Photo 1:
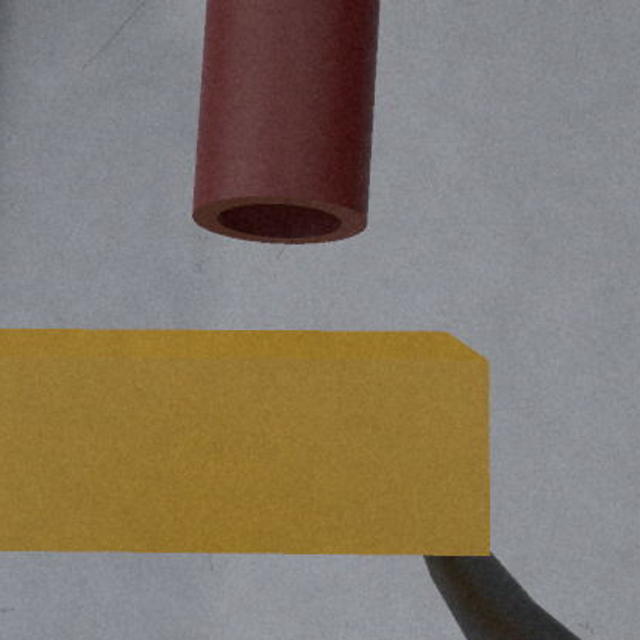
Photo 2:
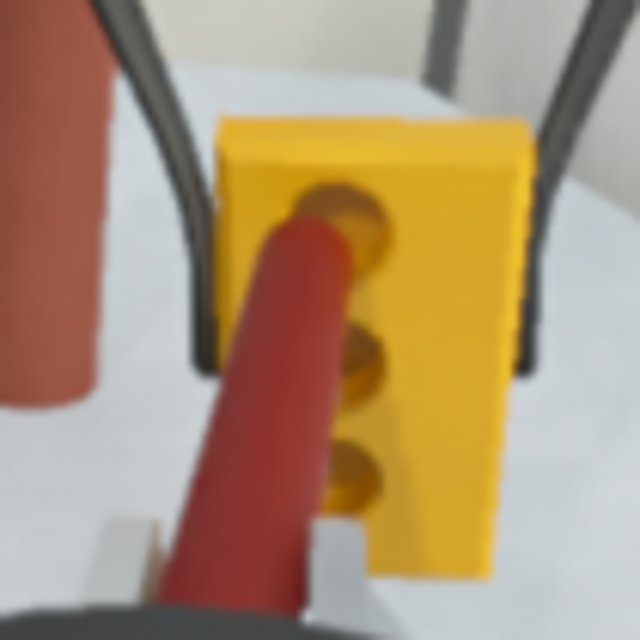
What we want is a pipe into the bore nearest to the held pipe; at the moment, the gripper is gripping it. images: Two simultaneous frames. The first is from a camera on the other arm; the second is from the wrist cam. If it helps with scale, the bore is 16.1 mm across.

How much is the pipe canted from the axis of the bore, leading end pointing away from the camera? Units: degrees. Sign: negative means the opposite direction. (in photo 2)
0
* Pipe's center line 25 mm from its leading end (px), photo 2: (290, 334)
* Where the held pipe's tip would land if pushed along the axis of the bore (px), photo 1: (278, 354)
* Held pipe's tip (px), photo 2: (305, 264)
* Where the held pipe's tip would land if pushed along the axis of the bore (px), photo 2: (307, 237)
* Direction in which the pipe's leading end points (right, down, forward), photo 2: [0.08, -0.55, 0.83]
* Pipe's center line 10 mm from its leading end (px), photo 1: (286, 102)
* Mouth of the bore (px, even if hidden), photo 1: (224, 354)
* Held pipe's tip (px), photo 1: (279, 221)
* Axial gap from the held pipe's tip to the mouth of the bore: 11 mm
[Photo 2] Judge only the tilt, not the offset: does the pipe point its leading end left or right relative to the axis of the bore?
Right
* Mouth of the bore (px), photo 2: (335, 238)
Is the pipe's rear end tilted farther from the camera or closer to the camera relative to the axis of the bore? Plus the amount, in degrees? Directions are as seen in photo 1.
0°
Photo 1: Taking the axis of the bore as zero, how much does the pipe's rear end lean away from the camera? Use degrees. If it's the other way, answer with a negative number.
0
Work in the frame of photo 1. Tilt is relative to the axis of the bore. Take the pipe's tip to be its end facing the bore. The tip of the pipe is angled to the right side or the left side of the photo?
It is angled to the left side.
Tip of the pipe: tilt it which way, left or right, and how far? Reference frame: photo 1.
3° to the right
